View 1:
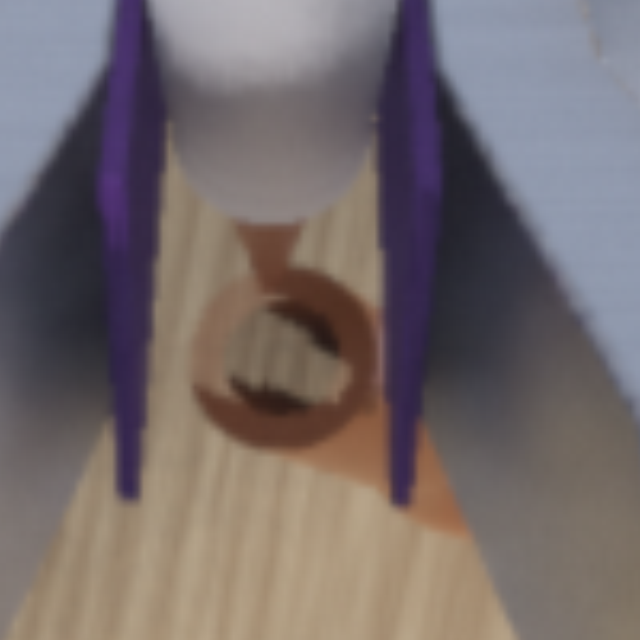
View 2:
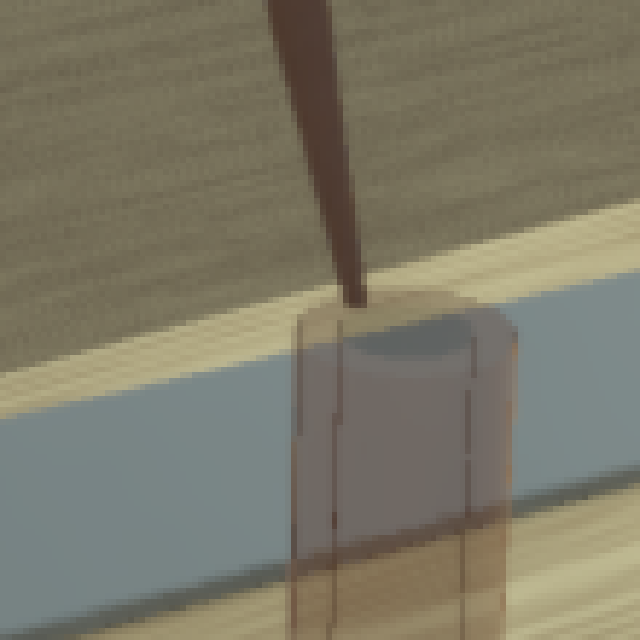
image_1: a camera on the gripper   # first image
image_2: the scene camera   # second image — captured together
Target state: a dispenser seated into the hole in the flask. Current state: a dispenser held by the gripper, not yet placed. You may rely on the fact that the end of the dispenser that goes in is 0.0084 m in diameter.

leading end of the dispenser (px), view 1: (268, 284)
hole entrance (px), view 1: (281, 358)
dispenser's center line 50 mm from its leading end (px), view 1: (271, 138)
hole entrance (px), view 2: (406, 331)
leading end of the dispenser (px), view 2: (356, 306)
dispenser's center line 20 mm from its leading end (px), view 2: (305, 47)
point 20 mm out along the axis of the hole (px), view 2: (415, 87)
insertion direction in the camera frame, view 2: [-0.08, 0.92, 0.39]
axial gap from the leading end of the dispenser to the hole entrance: 0.4 cm
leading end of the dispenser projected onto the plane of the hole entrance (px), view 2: (355, 354)
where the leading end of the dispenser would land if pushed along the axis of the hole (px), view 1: (281, 292)
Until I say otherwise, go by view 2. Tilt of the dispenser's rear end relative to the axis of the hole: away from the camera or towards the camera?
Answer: away
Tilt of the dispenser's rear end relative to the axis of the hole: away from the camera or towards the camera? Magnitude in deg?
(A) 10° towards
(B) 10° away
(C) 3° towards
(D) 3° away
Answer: B
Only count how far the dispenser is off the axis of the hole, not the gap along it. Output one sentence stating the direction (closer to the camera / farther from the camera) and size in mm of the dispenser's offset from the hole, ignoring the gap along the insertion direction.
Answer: The dispenser is 5 mm closer to the camera.
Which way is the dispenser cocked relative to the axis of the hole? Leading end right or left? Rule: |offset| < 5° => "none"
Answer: right
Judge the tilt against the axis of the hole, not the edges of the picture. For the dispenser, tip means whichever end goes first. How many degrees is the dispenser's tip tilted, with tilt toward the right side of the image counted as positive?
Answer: 12°
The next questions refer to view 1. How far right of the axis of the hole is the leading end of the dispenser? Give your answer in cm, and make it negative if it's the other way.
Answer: 0.0
